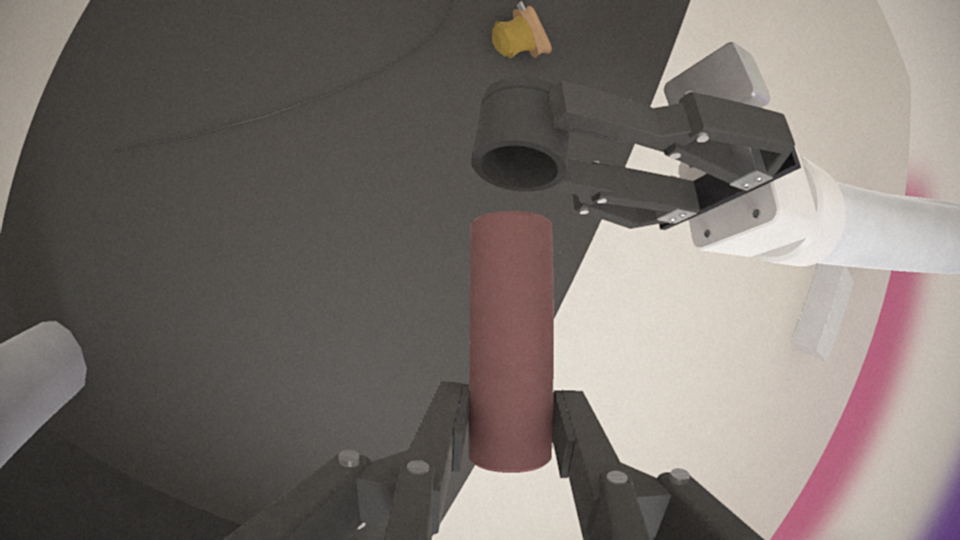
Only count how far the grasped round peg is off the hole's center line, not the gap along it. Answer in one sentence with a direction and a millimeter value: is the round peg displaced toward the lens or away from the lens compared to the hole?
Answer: It is displaced 2 mm toward the lens.

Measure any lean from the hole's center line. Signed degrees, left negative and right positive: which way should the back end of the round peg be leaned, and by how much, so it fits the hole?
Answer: -7°

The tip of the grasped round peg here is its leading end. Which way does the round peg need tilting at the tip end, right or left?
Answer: Right

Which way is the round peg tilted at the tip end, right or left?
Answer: Left

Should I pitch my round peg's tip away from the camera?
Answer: Yes.

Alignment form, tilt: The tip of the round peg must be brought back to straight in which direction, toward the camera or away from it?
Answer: The tip must be brought back 9° away from the camera.

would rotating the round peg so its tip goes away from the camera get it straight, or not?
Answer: yes
